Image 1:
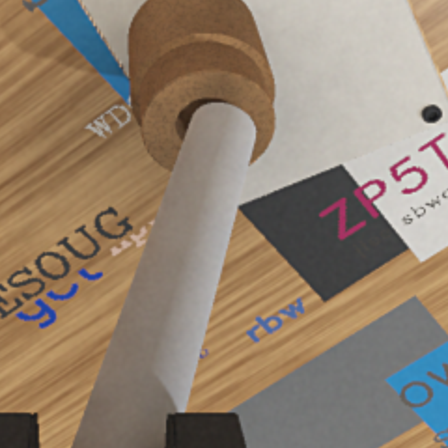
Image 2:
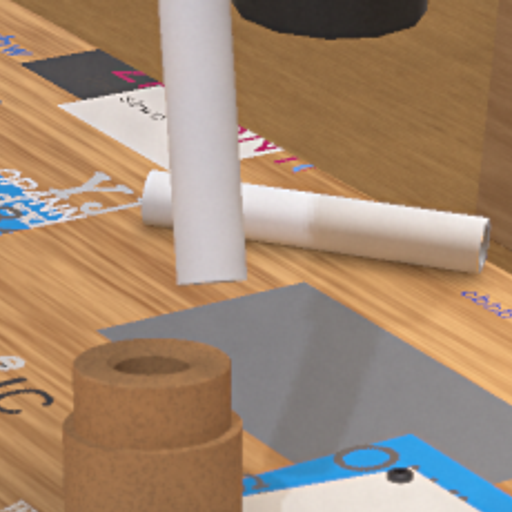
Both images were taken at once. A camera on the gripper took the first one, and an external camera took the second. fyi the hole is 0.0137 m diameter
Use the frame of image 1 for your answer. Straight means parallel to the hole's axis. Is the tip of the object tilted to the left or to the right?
The tip is tilted to the right.

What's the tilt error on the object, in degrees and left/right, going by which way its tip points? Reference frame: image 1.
19.1° right

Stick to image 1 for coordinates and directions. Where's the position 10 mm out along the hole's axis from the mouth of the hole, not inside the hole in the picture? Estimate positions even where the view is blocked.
(214, 158)

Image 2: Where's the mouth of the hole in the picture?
(151, 361)

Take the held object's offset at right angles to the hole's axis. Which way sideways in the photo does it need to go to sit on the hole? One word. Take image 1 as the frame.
left

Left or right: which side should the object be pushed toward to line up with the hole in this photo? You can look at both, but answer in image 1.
left

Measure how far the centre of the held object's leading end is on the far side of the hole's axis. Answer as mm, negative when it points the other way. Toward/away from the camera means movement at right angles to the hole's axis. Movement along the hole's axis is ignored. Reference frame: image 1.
-10

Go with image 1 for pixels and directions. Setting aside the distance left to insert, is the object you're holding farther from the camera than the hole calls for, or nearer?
Nearer

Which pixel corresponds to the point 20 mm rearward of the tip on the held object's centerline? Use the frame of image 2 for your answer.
(204, 166)

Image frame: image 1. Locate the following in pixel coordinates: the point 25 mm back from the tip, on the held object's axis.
(192, 227)

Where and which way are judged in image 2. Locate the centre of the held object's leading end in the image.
(212, 282)

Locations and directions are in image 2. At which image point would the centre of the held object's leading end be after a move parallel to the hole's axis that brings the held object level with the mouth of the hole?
(212, 362)

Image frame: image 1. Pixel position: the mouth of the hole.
(208, 127)

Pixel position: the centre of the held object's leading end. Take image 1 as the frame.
(223, 128)

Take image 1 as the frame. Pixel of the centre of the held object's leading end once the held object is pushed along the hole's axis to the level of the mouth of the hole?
(214, 85)

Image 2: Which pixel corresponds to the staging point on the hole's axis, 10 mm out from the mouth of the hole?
(151, 306)

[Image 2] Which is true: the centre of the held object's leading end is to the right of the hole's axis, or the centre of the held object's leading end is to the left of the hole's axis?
Right
